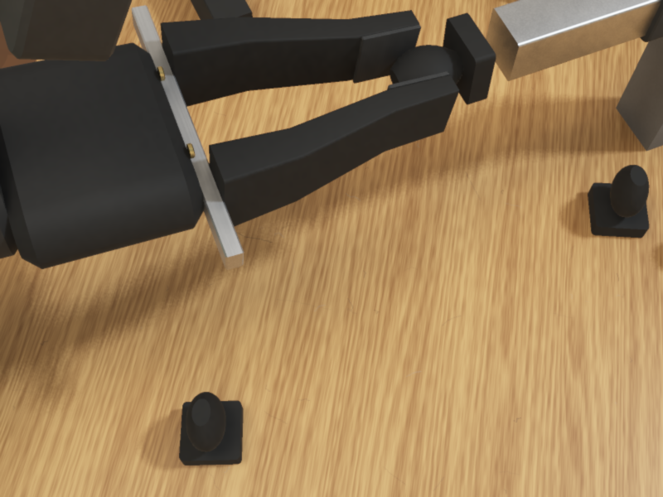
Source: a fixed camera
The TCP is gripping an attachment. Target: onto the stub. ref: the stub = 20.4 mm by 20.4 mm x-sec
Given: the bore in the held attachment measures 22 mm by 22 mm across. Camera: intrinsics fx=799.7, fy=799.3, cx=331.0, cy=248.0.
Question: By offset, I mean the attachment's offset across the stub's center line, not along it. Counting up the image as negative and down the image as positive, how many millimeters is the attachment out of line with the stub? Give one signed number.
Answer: +1 mm
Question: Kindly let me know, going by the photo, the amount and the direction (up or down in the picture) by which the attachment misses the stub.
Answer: Down, 1 mm
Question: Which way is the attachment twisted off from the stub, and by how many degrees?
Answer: Counterclockwise, 3°
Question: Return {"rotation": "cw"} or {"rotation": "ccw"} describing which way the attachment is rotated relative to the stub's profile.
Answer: {"rotation": "ccw"}
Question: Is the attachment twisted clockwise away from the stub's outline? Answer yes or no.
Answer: No
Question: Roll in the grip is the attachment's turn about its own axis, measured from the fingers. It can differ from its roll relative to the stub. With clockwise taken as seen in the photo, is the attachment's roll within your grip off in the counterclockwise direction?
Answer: Yes
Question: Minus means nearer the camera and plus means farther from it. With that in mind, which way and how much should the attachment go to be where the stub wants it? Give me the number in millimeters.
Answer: -5 mm
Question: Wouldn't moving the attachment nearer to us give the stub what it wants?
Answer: Yes
